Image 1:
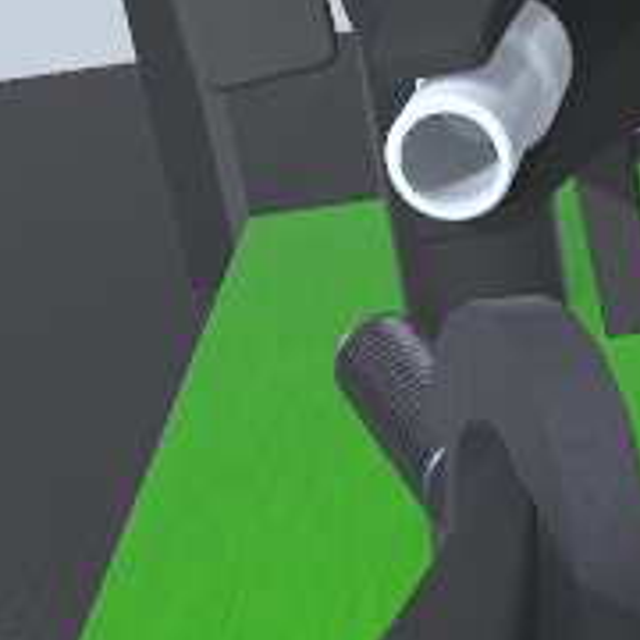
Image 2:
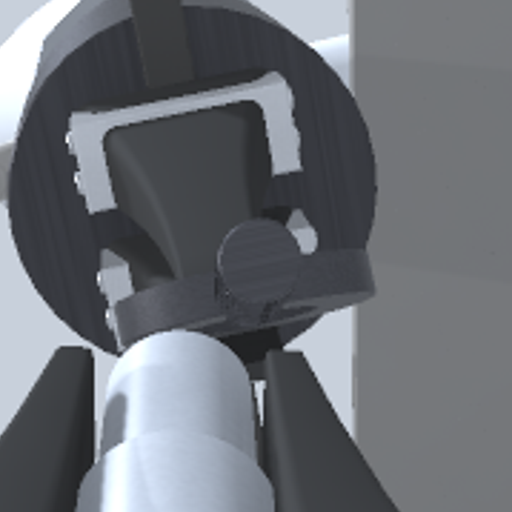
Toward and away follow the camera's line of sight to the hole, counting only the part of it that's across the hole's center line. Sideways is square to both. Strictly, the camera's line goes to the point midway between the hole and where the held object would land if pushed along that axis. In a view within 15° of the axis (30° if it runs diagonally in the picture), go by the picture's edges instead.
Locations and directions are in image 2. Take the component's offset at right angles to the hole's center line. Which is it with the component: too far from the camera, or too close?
Too close to the camera, 2 mm.

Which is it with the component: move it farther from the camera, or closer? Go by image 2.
Move it farther from the camera, 2 mm.

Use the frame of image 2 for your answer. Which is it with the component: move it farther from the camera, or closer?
Move it farther from the camera, 2 mm.

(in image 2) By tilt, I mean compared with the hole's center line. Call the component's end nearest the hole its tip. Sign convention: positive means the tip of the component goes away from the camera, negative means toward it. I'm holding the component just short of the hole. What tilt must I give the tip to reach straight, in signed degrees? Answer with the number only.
27.8

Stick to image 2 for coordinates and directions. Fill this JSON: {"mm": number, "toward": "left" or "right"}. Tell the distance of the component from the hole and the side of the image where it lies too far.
{"mm": 9, "toward": "right"}

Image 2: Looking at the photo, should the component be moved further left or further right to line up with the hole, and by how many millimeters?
Further left, 9 mm

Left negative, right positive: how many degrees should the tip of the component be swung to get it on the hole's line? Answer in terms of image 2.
-1.7°

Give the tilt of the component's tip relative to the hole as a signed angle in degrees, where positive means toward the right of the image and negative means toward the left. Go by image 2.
+1.7°
